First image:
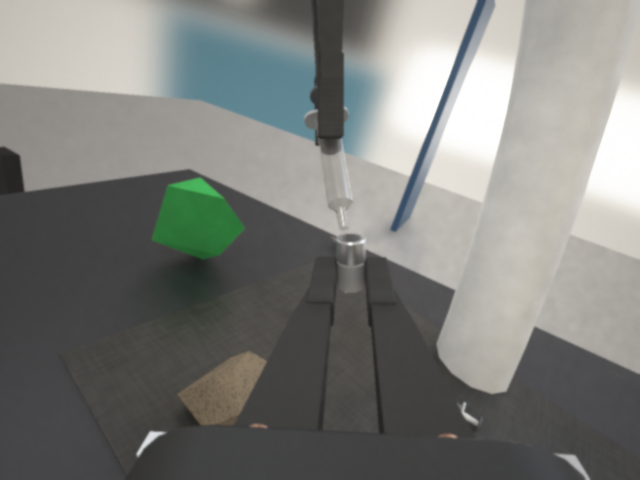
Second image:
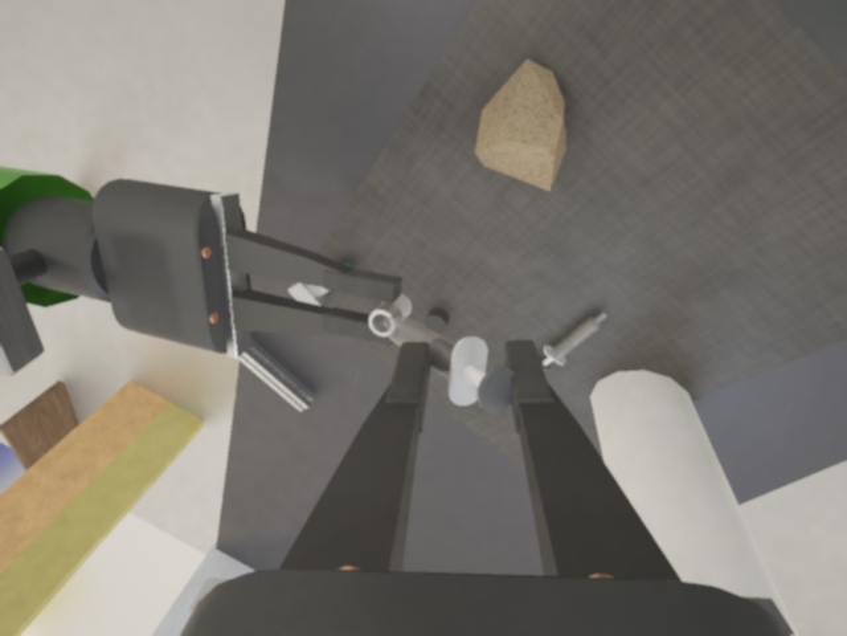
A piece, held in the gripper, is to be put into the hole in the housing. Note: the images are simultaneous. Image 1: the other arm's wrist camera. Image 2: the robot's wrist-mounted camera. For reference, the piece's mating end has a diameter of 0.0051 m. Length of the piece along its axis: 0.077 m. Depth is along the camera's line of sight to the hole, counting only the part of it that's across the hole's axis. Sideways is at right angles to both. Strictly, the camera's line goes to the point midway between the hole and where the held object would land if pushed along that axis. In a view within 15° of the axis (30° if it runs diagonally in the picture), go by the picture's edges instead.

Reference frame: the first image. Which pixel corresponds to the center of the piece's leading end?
[344, 228]
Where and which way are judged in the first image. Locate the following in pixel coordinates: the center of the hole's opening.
[351, 237]
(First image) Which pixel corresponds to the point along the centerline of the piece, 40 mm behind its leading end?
[331, 152]
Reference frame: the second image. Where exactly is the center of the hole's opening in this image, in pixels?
[381, 323]
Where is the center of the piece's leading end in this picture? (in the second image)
[387, 321]
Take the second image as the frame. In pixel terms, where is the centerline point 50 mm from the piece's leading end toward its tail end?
[449, 359]
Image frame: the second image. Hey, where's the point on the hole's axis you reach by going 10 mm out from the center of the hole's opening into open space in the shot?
[372, 332]
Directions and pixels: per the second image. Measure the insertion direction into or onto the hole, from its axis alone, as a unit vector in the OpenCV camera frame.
[0.29, -0.36, 0.88]
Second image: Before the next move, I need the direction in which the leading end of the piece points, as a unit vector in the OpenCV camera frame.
[-0.48, -0.25, 0.84]
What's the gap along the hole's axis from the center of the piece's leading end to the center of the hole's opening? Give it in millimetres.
2.8 mm
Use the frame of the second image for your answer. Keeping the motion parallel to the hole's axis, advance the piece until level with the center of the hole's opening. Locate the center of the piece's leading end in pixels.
[390, 319]
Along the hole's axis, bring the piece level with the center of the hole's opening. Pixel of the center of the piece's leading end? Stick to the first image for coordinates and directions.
[344, 234]
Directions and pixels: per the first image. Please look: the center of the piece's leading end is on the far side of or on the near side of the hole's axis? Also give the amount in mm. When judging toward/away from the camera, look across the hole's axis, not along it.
Far side, 4.0 mm
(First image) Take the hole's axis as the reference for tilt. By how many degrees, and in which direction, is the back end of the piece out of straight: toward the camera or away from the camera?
45°, away from the camera
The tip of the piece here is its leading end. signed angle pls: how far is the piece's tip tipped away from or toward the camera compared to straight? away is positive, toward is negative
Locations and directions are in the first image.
-45°
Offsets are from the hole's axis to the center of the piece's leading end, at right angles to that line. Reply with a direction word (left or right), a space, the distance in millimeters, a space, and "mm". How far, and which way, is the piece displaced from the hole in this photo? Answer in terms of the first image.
left 2.9 mm
